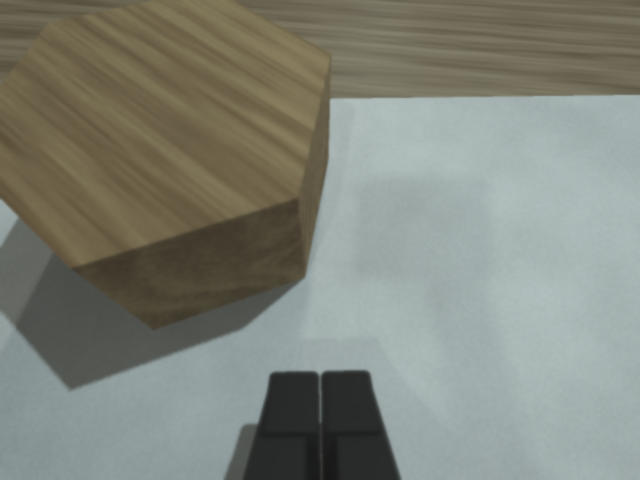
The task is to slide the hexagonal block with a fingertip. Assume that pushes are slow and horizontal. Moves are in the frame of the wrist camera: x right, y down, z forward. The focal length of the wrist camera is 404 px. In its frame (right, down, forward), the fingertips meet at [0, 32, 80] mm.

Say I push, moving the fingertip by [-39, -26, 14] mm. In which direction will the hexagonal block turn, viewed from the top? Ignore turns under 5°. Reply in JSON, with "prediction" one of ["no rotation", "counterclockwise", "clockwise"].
{"prediction": "clockwise"}
